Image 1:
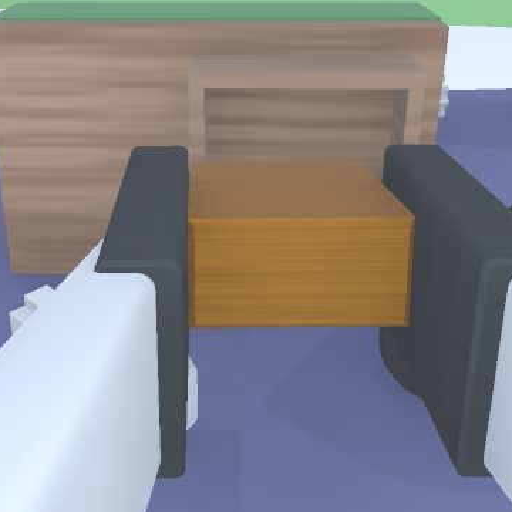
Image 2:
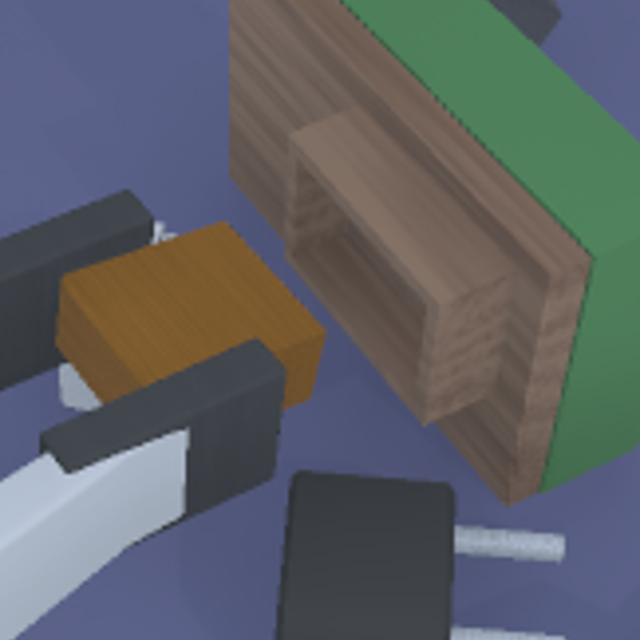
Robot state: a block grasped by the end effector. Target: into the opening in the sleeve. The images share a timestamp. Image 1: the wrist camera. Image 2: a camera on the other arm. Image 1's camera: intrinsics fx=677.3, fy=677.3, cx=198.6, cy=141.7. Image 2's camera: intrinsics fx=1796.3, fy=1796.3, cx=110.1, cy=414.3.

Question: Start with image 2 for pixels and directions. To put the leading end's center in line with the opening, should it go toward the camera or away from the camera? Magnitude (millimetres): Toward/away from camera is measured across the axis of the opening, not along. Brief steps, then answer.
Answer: Image 2: leading end at (271, 307), opening at (355, 279)
Image 1: leading end at (273, 202), opening at (302, 147)
Let g be the gap along the axis, d the offset away from image 2's camera, and s the offset downward in image 2
s ≈ -1.3 mm
In image 2 it looks 14.1 mm out along the axis: 0.92 g + 0.4 d = 14.1
In image 1 it looks -7.3 mm across the axis (right is positive): -0.8 d + 0.6 s = -7.3
Solving: g = 11.8 mm, d = 8.1 mm
So: 8.1 mm toward

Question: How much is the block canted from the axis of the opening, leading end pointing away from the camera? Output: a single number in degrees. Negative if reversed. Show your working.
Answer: If it were straight, the block would be seen about 69° from end-on
It's seen about 60° from end-on
Its rear end leans 69 - 60 = 9° toward the camera, so its leading end points away from the camera
So: 9

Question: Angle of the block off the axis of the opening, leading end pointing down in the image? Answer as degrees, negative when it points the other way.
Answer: 3
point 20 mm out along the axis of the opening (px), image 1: (314, 193)
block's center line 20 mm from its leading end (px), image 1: (288, 242)
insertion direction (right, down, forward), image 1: [0.05, -0.36, 0.93]
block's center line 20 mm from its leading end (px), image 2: (167, 345)
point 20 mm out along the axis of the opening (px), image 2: (247, 327)
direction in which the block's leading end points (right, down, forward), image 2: [0.85, -0.33, 0.40]
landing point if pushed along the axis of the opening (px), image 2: (333, 280)
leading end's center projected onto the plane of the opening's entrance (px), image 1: (270, 175)

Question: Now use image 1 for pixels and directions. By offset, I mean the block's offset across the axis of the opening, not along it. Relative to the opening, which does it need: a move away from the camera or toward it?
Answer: toward

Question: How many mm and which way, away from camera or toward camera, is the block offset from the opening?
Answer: 4.3 mm away from the camera.
